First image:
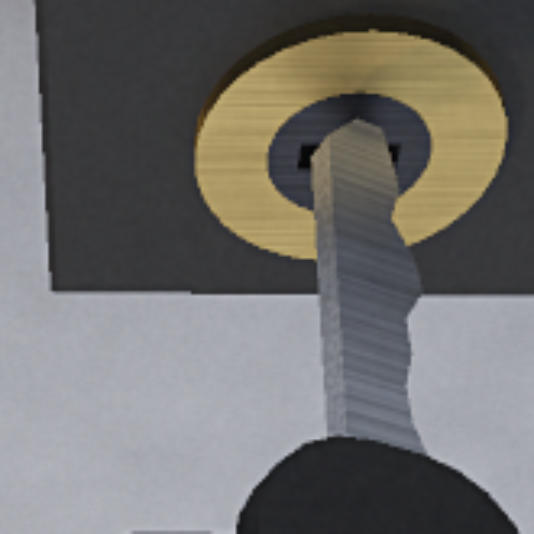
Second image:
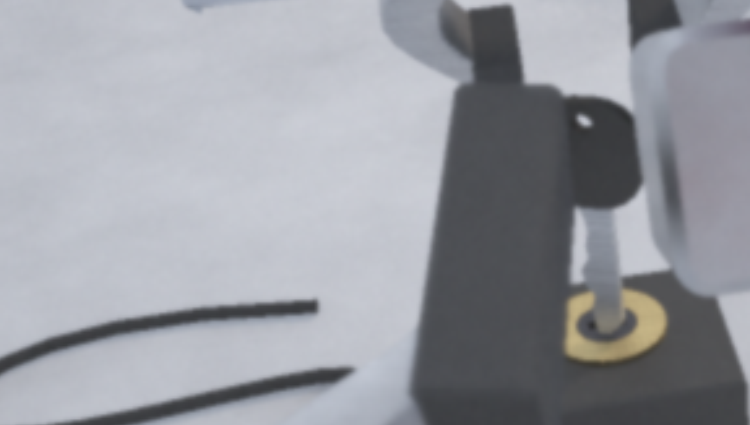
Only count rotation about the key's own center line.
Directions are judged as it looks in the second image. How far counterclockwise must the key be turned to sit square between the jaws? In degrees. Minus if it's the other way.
+24
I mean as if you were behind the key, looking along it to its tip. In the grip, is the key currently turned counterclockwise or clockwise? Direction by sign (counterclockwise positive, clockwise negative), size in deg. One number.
-24
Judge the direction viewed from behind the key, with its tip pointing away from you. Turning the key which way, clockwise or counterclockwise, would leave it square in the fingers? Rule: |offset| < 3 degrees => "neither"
counterclockwise
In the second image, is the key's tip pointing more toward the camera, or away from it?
away
